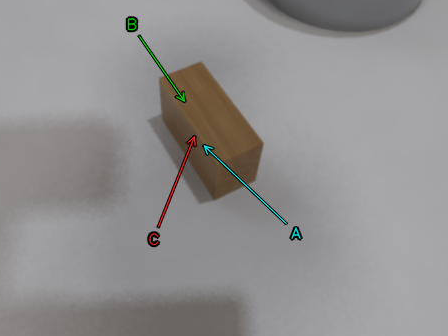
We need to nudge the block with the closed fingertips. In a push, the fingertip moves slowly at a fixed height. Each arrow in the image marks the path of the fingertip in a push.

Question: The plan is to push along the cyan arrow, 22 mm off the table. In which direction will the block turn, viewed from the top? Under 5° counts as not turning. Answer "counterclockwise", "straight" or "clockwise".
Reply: clockwise
